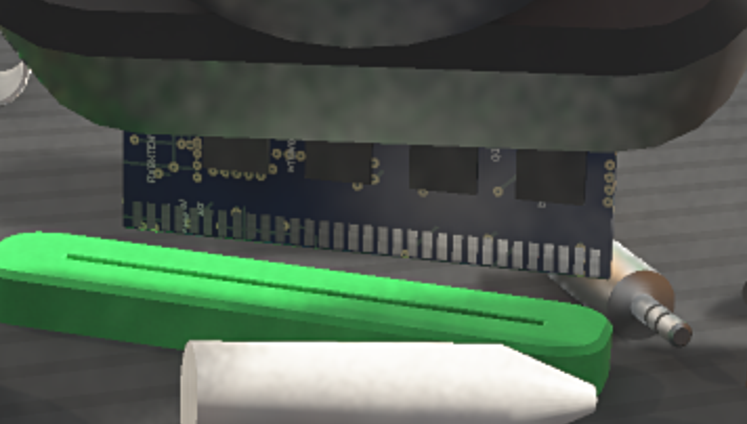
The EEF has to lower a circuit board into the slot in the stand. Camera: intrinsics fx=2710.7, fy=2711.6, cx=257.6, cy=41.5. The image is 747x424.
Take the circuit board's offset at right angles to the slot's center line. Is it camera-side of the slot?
Yes.

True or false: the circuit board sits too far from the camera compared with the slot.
False

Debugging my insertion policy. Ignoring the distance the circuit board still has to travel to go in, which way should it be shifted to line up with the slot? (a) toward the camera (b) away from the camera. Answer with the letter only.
b

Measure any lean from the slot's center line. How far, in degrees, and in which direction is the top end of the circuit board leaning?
3° to the left

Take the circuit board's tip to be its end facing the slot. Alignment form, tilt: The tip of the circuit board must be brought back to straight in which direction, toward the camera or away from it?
The tip must be brought back 4° toward the camera.

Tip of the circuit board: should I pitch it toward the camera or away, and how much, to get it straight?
Toward, 4°

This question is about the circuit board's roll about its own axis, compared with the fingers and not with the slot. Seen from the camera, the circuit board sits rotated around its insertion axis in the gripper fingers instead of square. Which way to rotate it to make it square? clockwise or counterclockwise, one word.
counterclockwise

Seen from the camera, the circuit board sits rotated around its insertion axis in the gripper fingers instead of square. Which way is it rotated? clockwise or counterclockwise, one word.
clockwise

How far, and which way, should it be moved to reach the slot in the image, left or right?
8 mm left
